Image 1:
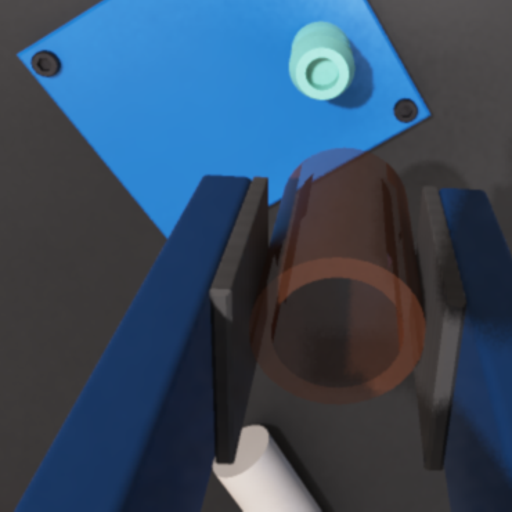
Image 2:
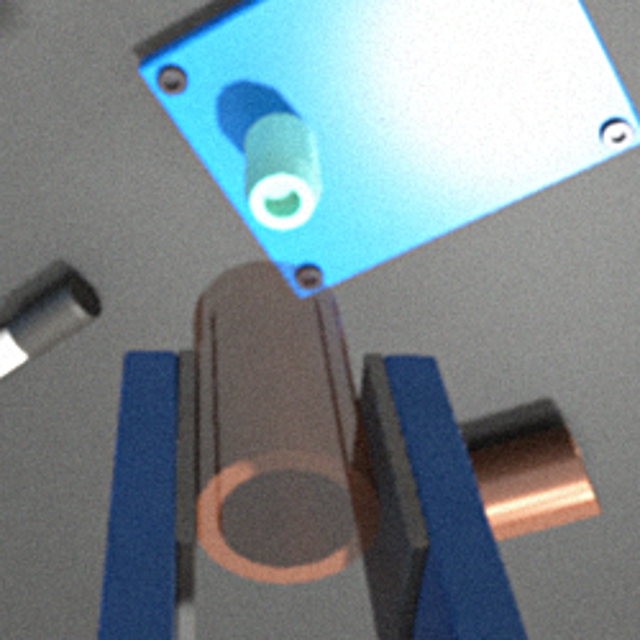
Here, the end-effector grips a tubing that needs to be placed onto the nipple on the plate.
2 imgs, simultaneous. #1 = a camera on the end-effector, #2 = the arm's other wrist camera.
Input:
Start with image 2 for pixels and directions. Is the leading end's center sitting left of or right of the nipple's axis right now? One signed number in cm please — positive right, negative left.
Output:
-0.3

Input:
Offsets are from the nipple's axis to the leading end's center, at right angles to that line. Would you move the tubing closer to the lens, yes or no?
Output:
No

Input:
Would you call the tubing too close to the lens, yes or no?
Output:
Yes

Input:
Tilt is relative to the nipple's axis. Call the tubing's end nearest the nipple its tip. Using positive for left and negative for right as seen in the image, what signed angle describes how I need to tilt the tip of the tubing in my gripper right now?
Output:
-4°

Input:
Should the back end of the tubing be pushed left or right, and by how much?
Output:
Left, 4°
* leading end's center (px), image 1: (345, 205)
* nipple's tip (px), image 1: (322, 74)
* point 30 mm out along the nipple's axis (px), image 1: (323, 112)
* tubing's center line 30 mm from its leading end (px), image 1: (339, 302)
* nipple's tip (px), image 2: (282, 202)
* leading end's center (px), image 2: (266, 319)
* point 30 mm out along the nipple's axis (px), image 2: (285, 293)
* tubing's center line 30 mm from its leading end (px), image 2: (282, 474)
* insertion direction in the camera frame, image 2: [0.08, -0.46, 0.89]
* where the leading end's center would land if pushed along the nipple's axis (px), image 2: (265, 157)
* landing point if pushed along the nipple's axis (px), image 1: (337, 115)
